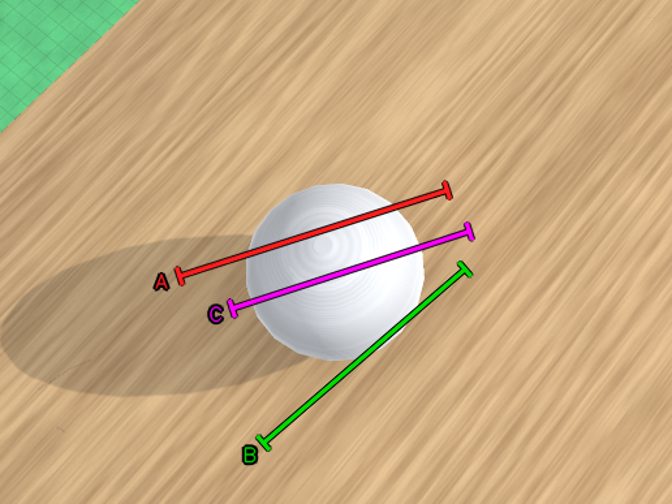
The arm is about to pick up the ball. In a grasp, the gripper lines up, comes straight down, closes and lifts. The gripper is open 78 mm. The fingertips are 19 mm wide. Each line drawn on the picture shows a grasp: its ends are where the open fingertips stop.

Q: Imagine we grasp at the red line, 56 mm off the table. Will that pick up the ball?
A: No
